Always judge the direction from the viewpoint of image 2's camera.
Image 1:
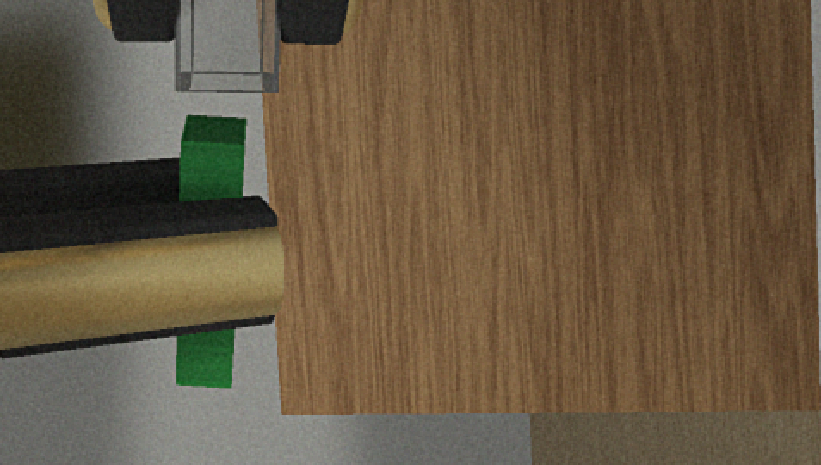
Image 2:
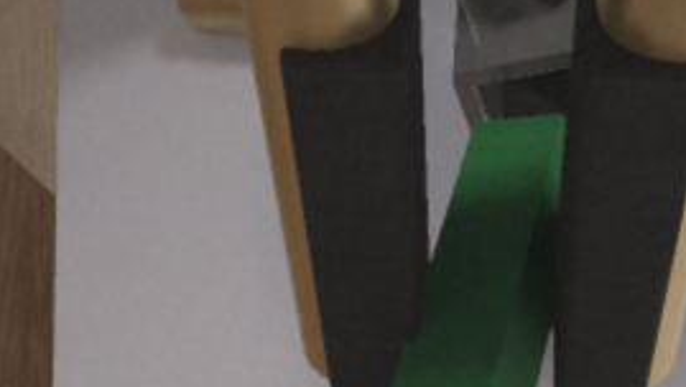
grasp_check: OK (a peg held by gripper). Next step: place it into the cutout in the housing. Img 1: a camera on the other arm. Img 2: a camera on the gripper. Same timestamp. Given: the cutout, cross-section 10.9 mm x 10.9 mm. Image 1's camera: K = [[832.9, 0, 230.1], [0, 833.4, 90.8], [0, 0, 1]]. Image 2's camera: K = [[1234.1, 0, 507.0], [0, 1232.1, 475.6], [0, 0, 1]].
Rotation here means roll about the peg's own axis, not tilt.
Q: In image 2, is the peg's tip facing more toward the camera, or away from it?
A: Away

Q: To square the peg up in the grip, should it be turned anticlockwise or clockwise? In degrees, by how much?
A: Clockwise, 19°
